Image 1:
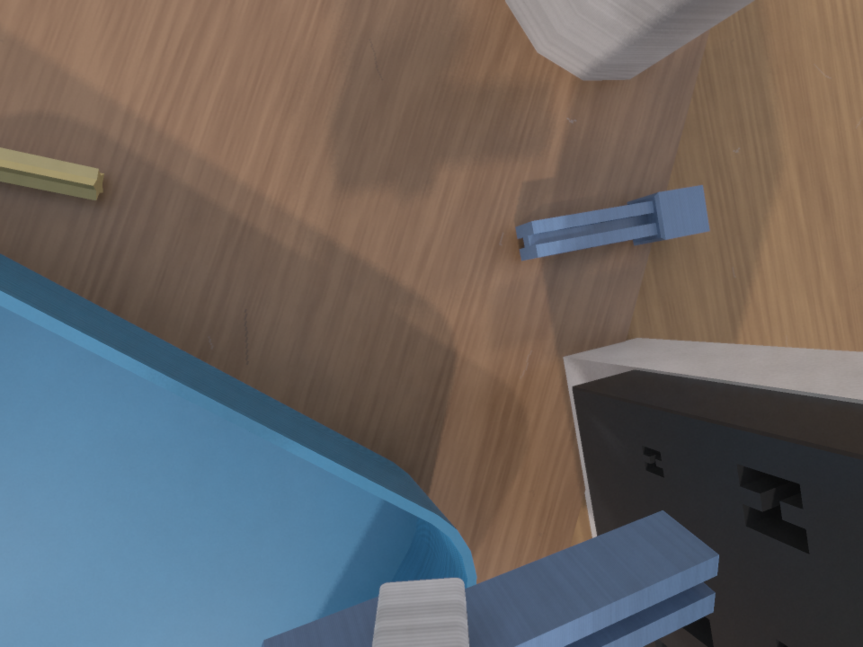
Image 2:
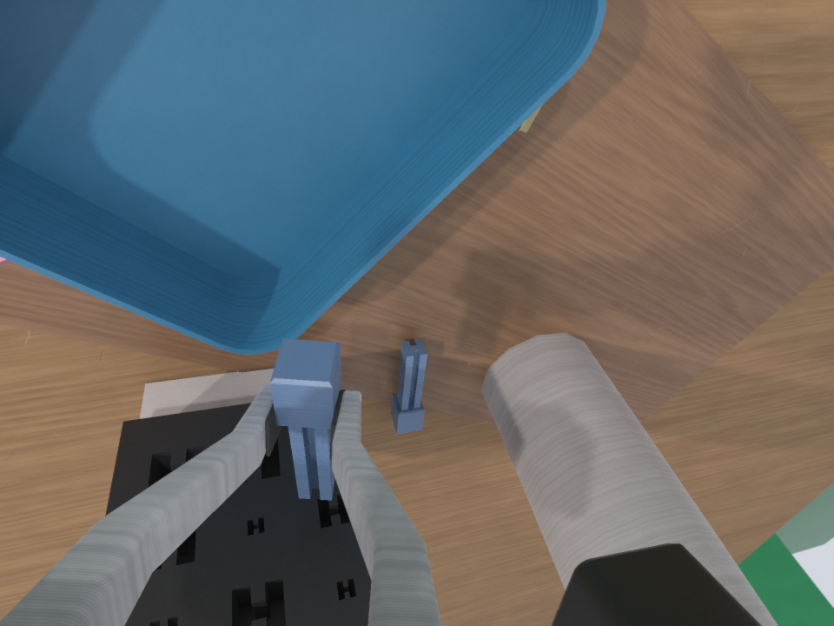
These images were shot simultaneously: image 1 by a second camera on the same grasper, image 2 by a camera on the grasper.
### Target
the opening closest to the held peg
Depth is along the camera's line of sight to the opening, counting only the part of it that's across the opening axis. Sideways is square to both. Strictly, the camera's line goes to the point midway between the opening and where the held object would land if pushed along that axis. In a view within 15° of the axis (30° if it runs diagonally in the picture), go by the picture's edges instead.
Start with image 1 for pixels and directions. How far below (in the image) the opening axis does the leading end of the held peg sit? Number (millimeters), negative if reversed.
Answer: 2.7
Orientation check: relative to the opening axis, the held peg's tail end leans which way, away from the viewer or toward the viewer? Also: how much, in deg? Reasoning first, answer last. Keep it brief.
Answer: Leading end at x=687, y=559
30 mm back along its center line: x=536, y=625
If it were straight, that would be at x=534, y=621
The difference has a component of 0.8 px toward the viewer
At about 1.97 px/mm, that's 0.8 / 1.97 = 0.4 mm
Its tail end leans asin(0.4 / 30) = 1° that way, so its leading end points away from the viewer
Final answer: toward, 1 degree
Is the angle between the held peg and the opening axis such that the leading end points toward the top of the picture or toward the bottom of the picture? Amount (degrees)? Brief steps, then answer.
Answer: Leading end at x=687, y=559
30 mm back along its center line: x=536, y=625
If it were straight, that would be at x=534, y=621
The difference has a component of 4.7 px toward the bottom of the picture
At about 7.49 px/mm, that's 4.7 / 7.49 = 0.6 mm
Its tail end leans asin(0.6 / 30) = 1° that way, so its leading end points toward the top of the picture
Final answer: up, 1 degree
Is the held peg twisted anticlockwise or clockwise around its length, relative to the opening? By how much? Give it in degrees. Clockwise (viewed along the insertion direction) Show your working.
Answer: Across its leading end, its midline runs from x=661, y=537 to x=716, y=584
Matched to the opening, that would run from x=661, y=545 to x=715, y=575
So it's rolled about 16° clockwise
Final answer: clockwise, 16 degrees
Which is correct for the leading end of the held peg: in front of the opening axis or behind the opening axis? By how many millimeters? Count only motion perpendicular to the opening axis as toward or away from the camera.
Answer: behind, 5.6 mm
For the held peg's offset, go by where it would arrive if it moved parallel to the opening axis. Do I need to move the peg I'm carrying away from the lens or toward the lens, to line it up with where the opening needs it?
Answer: I need to move it toward the lens.
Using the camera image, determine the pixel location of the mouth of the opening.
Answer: x=770, y=506
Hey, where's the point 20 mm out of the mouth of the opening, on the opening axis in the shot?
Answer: x=679, y=542
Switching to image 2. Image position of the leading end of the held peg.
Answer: x=317, y=484
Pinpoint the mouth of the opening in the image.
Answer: x=334, y=510
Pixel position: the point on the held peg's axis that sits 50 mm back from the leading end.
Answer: x=310, y=402
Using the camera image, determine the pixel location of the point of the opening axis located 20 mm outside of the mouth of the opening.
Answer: x=333, y=483
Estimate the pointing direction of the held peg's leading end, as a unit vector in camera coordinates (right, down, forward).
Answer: [-0.09, 0.73, 0.68]
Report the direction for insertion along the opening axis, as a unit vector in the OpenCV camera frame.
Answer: [-0.09, 0.74, 0.66]
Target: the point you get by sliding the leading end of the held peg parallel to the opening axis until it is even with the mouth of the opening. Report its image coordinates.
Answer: x=319, y=506
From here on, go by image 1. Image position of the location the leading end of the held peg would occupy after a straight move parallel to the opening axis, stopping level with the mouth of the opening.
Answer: x=760, y=529
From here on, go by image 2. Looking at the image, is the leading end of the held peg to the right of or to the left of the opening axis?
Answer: left
